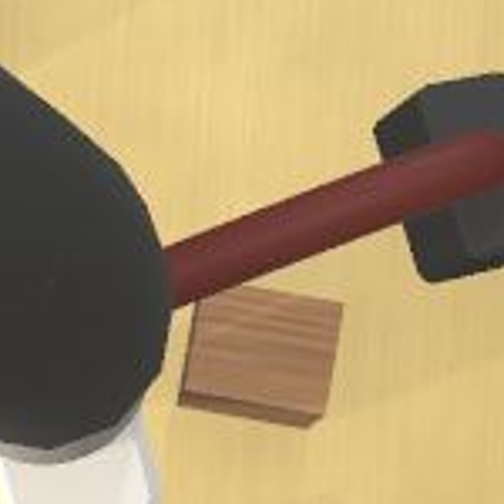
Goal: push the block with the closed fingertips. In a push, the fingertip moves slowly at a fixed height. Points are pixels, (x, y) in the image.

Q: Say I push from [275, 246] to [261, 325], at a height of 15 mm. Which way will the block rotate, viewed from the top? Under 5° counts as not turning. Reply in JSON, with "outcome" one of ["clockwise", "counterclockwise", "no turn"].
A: {"outcome": "no turn"}
